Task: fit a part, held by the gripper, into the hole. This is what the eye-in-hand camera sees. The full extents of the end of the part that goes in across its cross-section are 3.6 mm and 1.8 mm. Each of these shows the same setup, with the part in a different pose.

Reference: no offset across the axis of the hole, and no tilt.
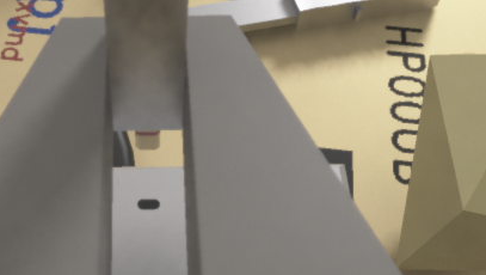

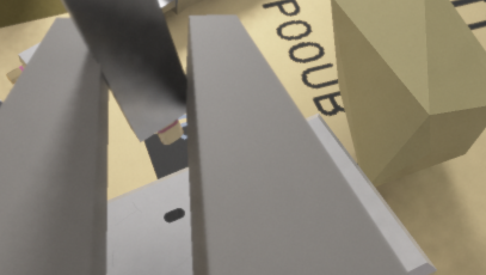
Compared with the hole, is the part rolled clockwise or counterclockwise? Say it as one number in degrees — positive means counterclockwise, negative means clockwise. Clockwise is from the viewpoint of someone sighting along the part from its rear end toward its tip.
4

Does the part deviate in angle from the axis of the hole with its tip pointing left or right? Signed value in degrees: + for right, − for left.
13

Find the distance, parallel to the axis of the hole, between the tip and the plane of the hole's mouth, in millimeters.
19.5 mm

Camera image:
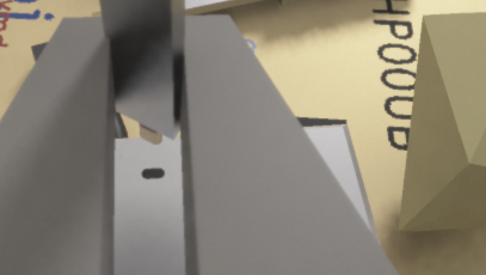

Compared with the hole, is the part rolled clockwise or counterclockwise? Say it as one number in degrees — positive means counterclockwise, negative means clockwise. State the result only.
-35

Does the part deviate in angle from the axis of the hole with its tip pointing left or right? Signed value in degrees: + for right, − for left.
2

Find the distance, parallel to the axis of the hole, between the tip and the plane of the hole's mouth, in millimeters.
12.0 mm

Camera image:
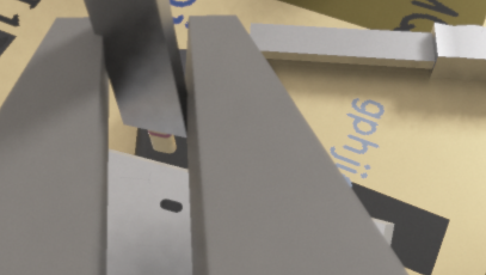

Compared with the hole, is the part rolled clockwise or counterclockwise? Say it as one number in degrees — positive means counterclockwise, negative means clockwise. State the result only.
-1

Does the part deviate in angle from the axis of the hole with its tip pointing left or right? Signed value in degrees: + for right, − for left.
6

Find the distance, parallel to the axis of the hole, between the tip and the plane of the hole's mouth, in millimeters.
14.9 mm

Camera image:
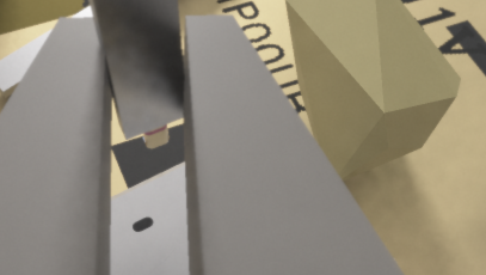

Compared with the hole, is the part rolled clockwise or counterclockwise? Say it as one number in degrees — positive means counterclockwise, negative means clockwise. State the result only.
-8

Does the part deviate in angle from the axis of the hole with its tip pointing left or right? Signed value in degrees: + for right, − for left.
5

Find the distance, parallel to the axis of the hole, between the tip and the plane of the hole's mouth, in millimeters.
23.0 mm

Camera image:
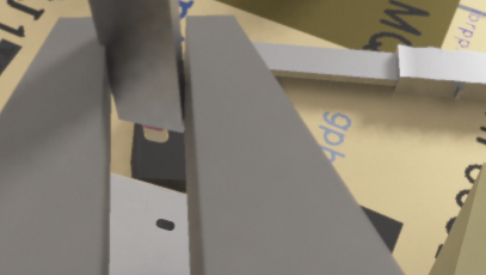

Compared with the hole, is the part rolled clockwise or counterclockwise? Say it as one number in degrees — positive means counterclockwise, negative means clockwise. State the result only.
3

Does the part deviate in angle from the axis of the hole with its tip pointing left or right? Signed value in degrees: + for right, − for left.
3

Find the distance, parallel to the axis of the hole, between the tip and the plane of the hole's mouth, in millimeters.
36.6 mm

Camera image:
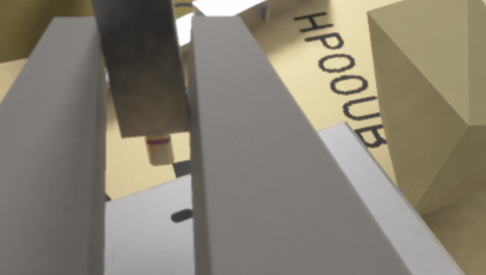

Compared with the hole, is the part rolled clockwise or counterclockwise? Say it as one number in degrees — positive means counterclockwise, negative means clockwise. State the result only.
-22

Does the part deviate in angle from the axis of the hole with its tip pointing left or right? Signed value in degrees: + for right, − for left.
5

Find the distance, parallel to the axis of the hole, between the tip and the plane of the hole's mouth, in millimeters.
15.0 mm

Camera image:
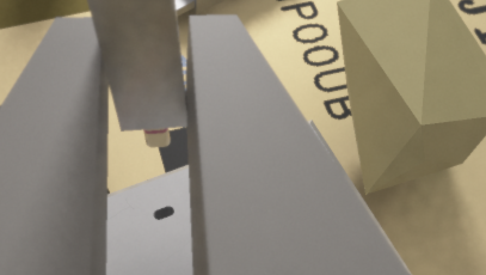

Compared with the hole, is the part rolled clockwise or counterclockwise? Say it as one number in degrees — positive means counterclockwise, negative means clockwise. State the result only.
-21

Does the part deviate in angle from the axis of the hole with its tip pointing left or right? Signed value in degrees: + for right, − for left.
4

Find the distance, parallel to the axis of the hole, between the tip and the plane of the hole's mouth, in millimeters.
25.4 mm
